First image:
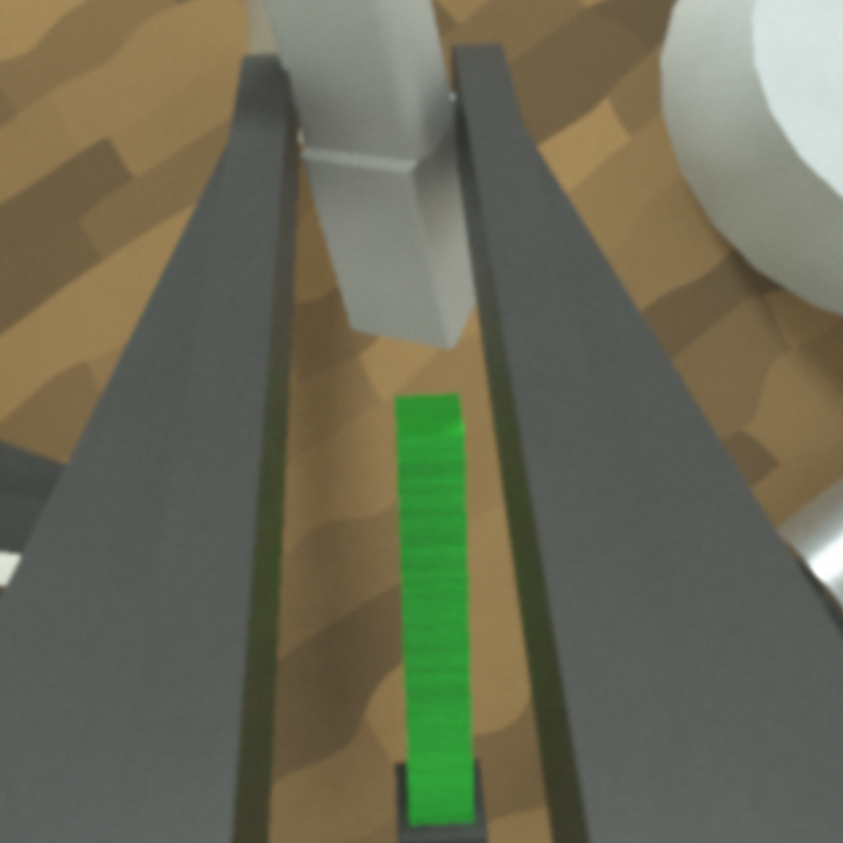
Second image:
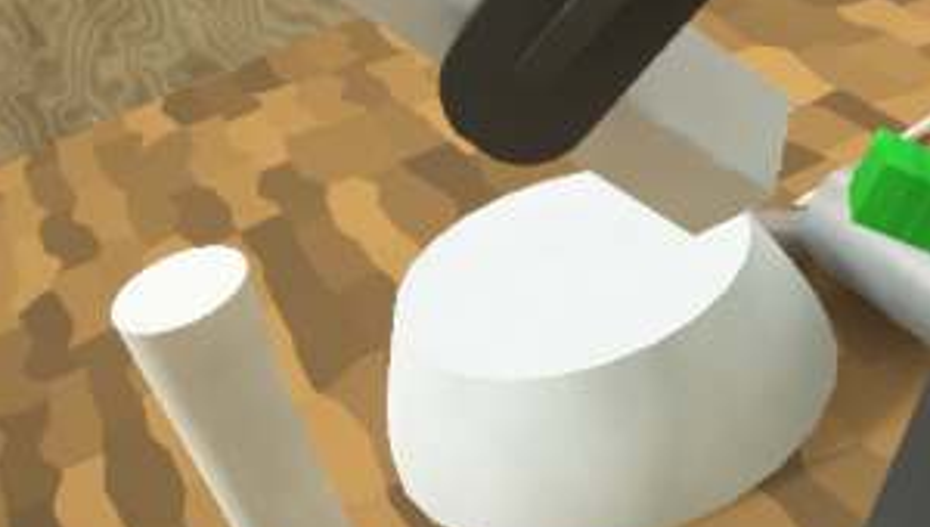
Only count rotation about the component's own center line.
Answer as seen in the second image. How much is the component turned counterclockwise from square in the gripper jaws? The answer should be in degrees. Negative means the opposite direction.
-26
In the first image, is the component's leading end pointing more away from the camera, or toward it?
away
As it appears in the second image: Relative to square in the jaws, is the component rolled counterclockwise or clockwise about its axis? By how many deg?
clockwise, 26°
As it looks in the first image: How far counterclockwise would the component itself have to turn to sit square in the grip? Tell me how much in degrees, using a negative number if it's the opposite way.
26
